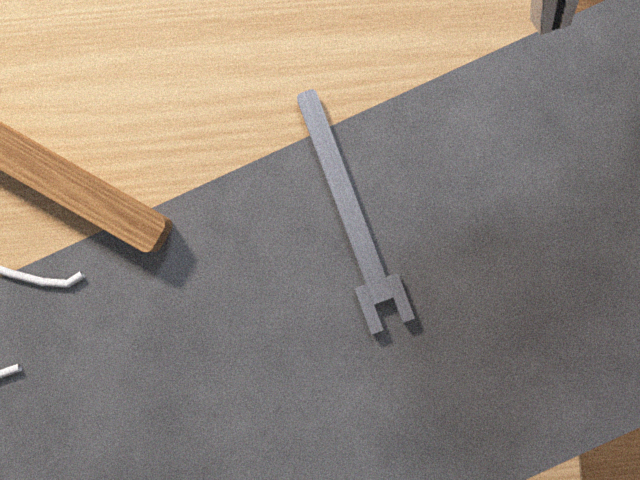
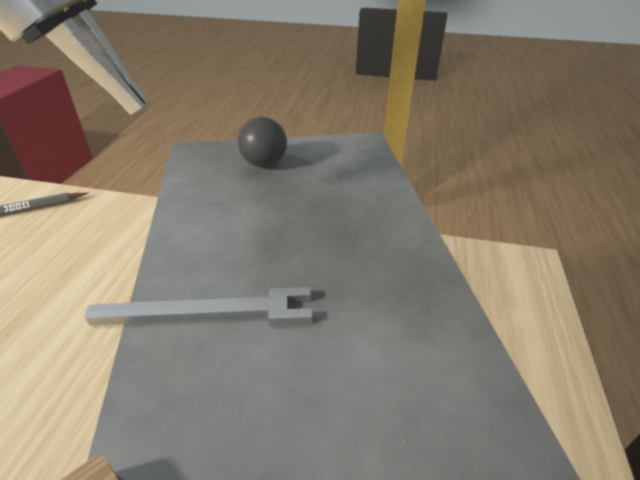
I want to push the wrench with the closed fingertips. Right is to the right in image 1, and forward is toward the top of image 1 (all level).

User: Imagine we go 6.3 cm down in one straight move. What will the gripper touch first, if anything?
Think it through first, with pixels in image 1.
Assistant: Path of the gripper's tip: (550, 21) to (513, 56)
Height above the table: 12.3 cm to 6.0 cm
Nothing is in the way.
Answer: Nothing
